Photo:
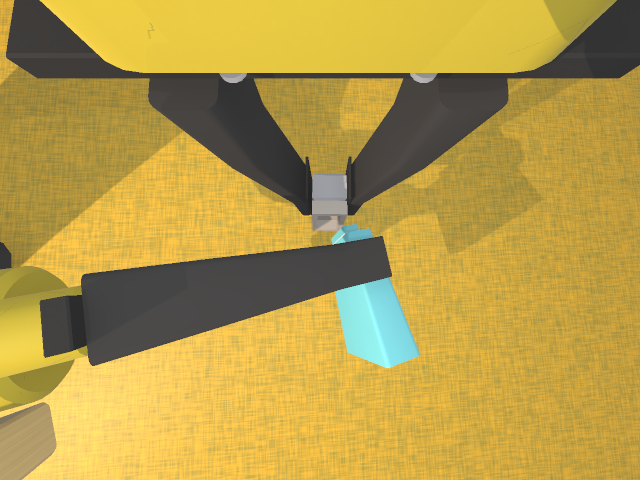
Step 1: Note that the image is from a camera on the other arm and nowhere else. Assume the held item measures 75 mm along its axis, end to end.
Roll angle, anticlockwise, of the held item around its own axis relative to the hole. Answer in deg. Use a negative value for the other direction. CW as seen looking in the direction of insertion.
-13
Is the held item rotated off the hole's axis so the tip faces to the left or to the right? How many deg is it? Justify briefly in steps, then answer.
Tip at [343, 231]
50 mm back along its center line: [365, 309]
If it were straight, that would be at [344, 312]
The difference has a component of 21.4 px to the right
At about 1.68 px/mm, that's 21.4 / 1.68 = 12.7 mm
Its rear end leans asin(12.7 / 50) = 15° that way, so its tip points to the left
Answer: left, 15°
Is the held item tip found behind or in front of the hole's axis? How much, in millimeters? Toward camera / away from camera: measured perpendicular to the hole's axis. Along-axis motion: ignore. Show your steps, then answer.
Tip at [343, 231], hole at [328, 223]
Gap along the axis ≈ 2.3 mm
Pushed straight in, it lands at [342, 227]
Its miss has a component of 4.8 px away from the viewer
Scale that way ≈ 0.43 px/mm
Offset = 4.8 / 0.43 = 11.2 mm
Answer: behind, 11.2 mm
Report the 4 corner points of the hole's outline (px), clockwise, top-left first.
[317, 215], [341, 216], [336, 229], [317, 229]
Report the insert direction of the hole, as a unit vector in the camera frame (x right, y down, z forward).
[-0.01, -0.98, 0.22]
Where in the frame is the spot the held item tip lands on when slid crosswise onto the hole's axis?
[328, 227]
